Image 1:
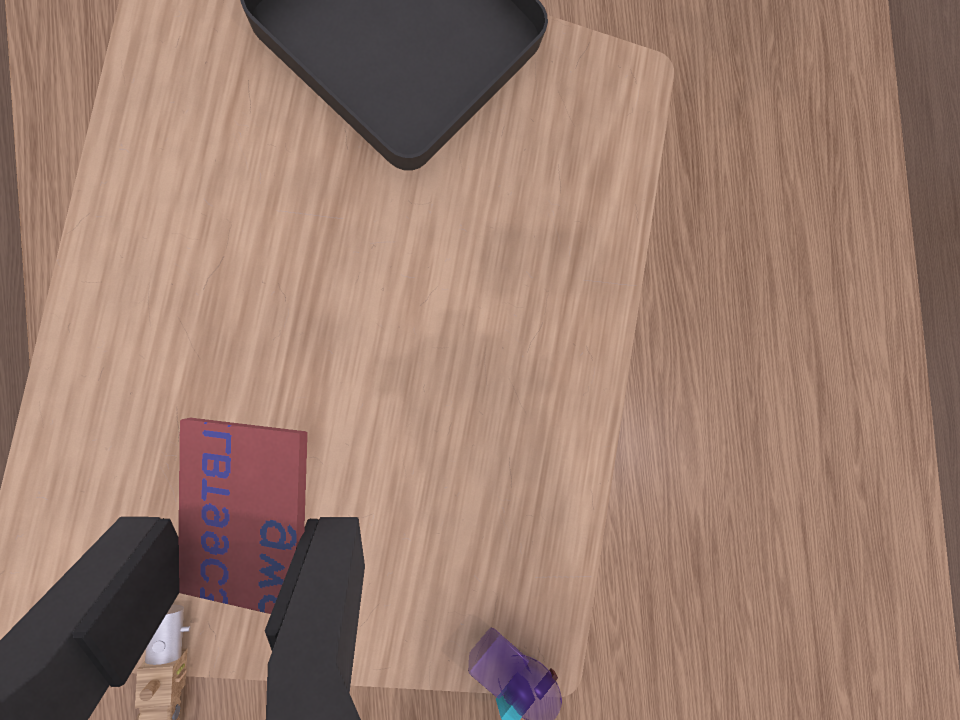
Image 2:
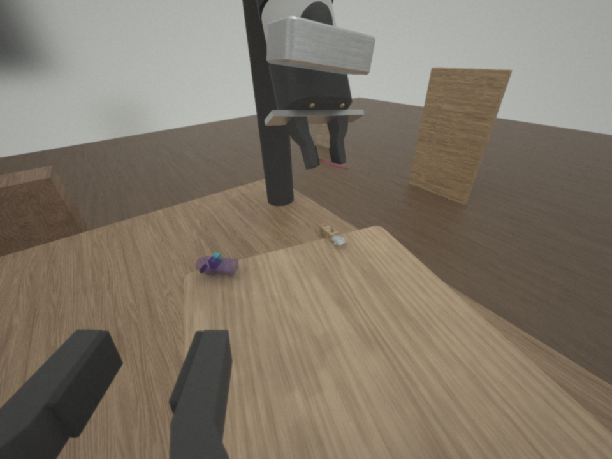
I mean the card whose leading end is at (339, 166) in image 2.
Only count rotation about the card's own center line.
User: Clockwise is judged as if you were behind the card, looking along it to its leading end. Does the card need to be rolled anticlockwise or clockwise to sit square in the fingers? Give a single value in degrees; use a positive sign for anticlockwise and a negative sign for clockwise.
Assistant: -16
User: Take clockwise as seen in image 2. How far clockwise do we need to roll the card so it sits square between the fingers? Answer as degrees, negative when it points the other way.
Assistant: -16
